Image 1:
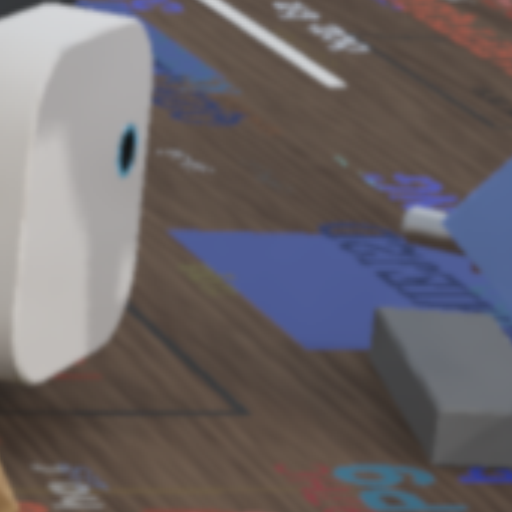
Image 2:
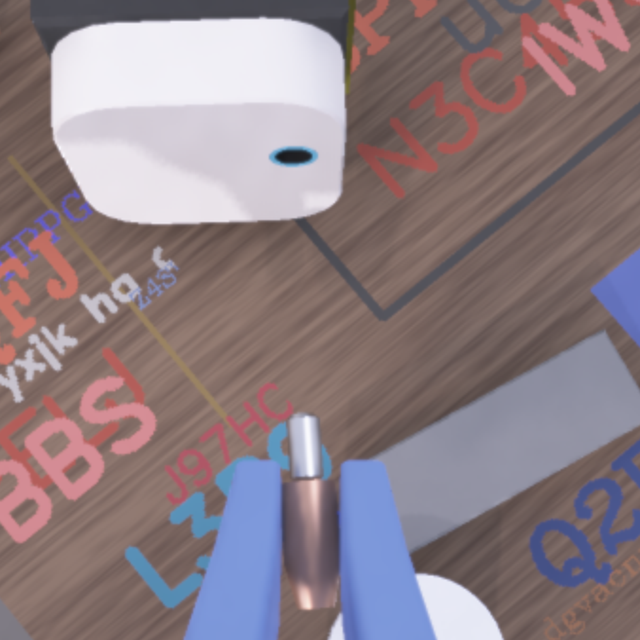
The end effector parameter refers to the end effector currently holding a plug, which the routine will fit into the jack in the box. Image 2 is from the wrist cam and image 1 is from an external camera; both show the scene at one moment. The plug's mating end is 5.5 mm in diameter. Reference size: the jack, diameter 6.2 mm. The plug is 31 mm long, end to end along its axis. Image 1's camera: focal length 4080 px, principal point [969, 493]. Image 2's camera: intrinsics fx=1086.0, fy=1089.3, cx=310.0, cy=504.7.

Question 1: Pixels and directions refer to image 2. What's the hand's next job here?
Swing the plug's tail end 2° to the left and 3° nearer to the camera, pivoting on its leading end. Shift the plug 3.1 mm nearer to the camera. Then slide it straight in.
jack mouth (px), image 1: [127, 150]
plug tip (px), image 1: [405, 223]
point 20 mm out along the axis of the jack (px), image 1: [260, 175]
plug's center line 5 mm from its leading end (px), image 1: [439, 231]
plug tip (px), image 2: [302, 414]
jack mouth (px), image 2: [293, 156]
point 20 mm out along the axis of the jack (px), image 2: [297, 276]
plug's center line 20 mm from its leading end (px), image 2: [311, 538]
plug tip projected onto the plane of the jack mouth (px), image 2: [294, 164]
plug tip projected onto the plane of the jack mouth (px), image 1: [125, 171]

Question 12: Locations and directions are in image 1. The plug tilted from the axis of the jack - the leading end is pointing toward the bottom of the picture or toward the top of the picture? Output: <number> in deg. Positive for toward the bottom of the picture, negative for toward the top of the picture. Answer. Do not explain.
-2
